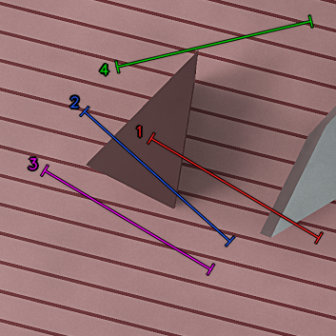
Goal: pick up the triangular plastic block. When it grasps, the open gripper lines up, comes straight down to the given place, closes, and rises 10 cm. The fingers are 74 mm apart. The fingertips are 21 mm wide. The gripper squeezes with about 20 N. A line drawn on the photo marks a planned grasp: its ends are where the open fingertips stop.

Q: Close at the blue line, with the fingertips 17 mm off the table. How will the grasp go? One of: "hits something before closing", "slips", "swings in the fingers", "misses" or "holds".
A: holds
